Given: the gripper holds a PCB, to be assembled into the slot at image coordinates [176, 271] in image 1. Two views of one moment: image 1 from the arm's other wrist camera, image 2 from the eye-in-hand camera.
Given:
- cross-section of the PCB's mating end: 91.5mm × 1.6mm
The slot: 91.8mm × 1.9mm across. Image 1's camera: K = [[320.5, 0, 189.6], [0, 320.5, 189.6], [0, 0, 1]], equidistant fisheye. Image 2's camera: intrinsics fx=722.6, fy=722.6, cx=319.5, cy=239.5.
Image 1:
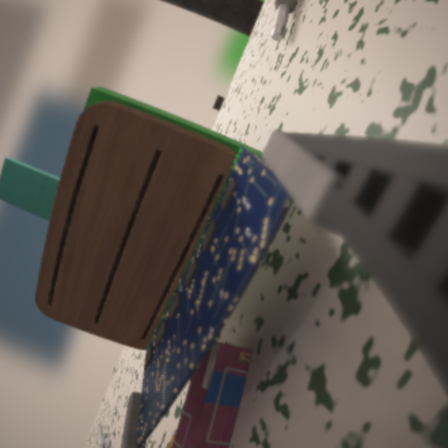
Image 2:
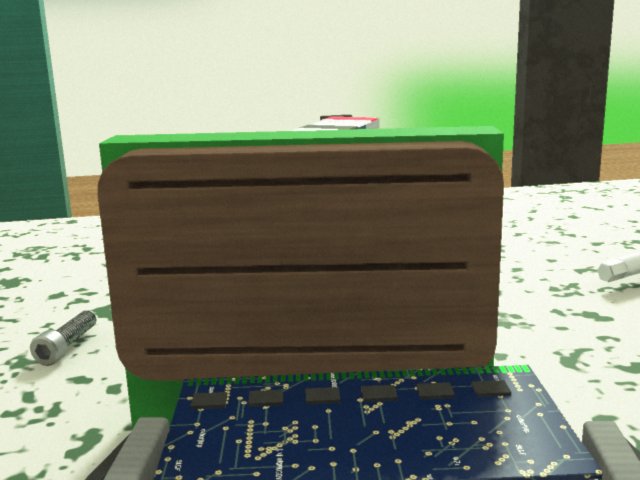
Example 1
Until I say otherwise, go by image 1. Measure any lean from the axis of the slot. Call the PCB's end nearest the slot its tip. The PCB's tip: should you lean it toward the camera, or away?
toward
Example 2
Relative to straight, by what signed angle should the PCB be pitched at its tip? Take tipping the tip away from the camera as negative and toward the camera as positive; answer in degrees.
+3°
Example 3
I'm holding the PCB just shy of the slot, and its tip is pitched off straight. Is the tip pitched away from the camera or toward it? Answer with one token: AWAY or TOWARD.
AWAY
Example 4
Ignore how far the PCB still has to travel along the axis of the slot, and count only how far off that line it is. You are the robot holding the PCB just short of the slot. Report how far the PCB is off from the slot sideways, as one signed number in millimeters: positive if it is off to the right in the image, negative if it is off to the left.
+4.9 mm
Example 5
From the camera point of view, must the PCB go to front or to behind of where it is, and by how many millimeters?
To behind, 14.3 mm
